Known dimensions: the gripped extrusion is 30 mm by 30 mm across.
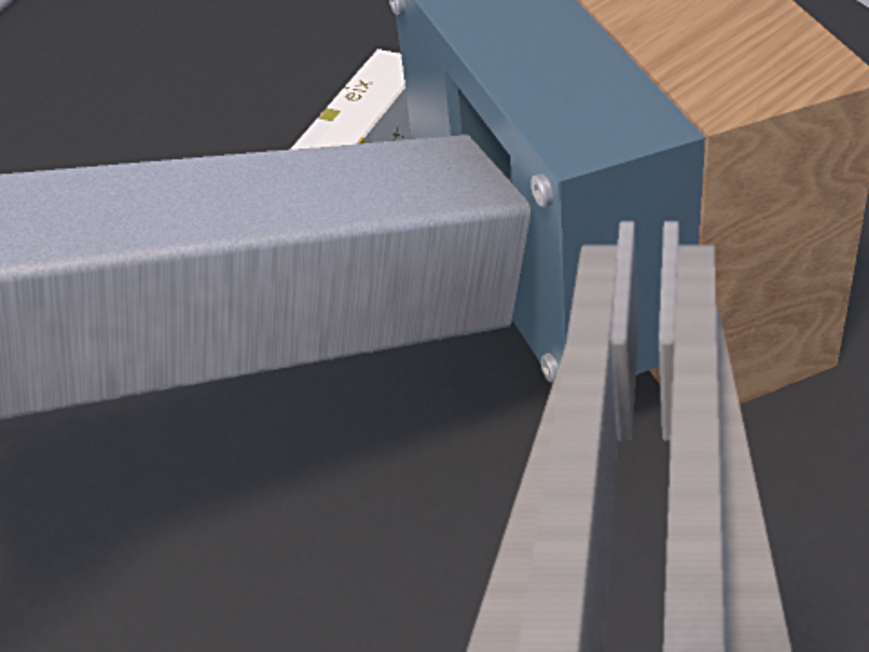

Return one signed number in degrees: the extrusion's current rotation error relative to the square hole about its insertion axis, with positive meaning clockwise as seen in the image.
-3

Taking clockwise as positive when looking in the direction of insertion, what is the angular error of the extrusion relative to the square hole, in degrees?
-3°

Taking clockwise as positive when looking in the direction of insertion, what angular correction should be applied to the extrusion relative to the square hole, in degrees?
3°

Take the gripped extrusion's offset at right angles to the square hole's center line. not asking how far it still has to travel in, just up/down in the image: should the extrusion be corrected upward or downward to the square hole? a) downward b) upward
b

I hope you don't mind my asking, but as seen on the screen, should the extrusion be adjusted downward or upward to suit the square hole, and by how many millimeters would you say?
Upward, 11.0 mm

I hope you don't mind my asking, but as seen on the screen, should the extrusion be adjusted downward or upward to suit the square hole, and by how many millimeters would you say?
Upward, 11.0 mm

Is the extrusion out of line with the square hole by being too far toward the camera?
Yes

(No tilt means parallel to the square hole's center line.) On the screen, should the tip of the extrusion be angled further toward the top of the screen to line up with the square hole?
Yes

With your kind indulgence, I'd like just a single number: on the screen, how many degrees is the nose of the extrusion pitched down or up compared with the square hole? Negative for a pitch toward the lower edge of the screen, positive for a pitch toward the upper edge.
-9°

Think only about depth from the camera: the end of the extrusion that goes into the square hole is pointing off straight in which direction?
Away from the camera
